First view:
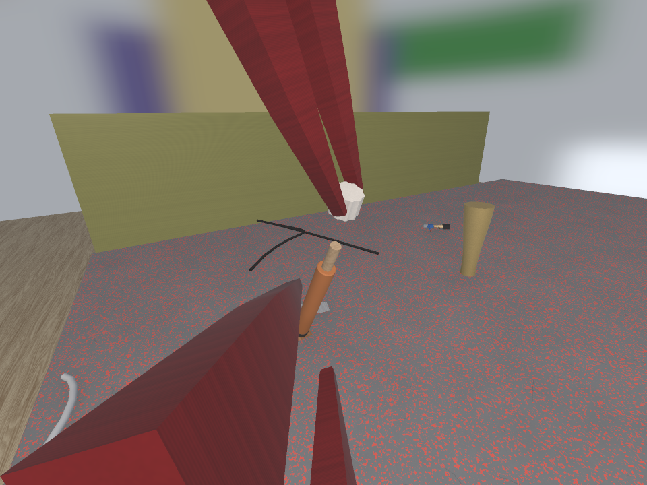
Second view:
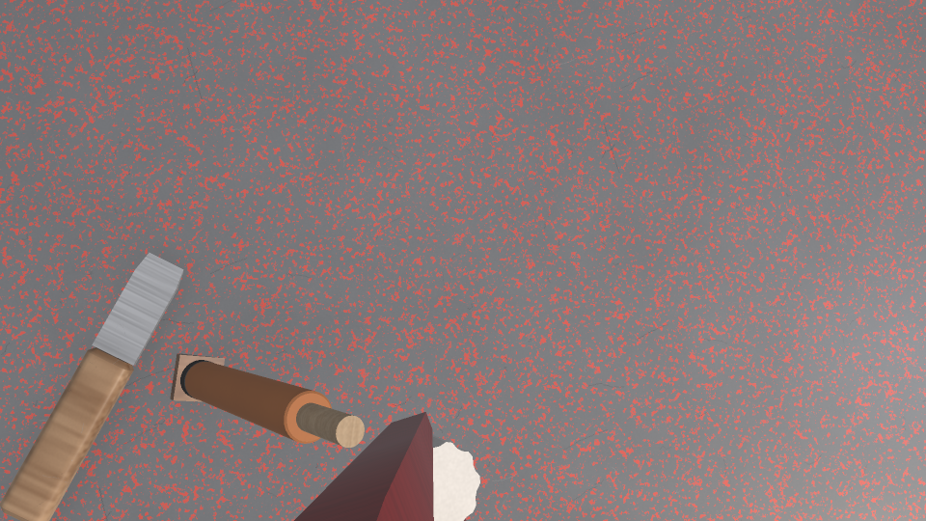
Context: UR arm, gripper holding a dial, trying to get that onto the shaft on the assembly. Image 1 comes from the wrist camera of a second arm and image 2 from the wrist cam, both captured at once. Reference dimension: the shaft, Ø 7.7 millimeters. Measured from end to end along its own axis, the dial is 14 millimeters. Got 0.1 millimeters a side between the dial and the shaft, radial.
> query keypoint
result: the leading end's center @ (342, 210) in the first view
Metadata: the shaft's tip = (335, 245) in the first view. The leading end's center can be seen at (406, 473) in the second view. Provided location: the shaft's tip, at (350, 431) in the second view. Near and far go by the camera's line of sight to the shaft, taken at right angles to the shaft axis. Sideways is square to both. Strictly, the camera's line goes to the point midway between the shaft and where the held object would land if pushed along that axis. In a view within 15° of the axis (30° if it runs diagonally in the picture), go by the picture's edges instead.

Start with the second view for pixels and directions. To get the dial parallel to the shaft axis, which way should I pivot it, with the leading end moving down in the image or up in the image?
down
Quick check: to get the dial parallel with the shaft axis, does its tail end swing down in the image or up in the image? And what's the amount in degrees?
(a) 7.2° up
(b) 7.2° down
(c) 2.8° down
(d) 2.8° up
d
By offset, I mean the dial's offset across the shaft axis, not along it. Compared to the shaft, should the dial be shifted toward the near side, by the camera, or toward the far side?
Toward the far side, 0.9 mm.
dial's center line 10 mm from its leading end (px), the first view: (346, 196)
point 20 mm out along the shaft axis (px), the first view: (344, 224)
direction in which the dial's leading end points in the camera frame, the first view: [-0.19, 0.69, 0.70]
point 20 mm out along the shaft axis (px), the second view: (392, 446)
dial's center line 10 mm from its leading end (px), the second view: (430, 486)
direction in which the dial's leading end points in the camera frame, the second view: [-0.53, 0.01, 0.85]
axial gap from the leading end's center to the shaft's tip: 0.0301 m
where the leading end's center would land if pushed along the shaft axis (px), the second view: (340, 447)
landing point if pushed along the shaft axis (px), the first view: (329, 244)
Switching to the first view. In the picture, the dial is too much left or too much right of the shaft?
Too much left
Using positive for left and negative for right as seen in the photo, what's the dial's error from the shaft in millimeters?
+4.2 mm
